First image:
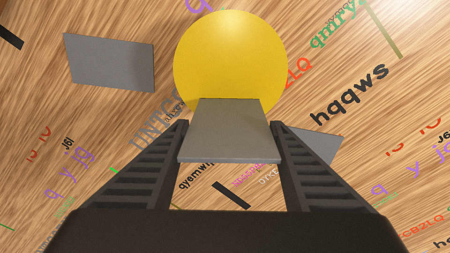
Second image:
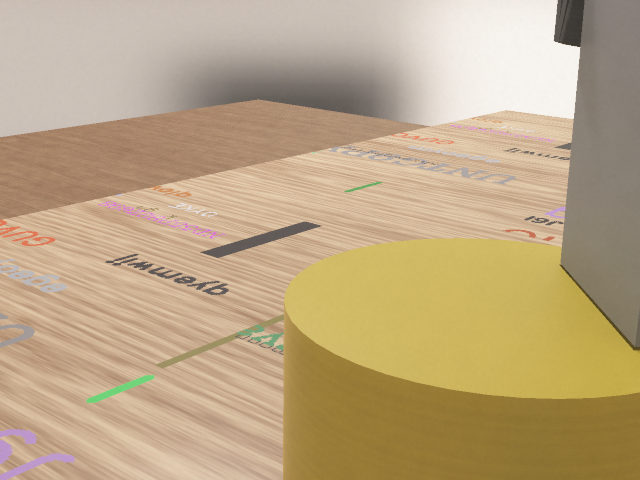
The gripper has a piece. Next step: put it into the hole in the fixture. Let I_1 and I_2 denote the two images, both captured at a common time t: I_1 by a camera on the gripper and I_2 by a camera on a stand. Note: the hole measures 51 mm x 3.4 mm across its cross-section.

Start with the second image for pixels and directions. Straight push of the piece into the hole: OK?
Yes. It's lined up and straight, so slide it straight in.
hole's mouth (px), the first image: (229, 100)
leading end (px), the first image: (229, 100)
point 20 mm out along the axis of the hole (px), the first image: (229, 109)
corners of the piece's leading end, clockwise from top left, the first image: (199, 98), (259, 99), (258, 102), (199, 101)
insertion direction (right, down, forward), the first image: [0.01, -0.46, 0.89]
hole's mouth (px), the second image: (599, 302)
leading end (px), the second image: (599, 300)
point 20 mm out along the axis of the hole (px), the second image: (609, 212)
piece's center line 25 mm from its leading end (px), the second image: (611, 187)
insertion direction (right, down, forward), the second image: [-0.02, 0.96, 0.29]
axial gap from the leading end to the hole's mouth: 0 mm
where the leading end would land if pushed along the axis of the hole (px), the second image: (599, 302)
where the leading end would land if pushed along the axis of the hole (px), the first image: (229, 100)

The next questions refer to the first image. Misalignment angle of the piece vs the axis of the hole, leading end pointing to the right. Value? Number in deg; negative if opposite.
-0.3
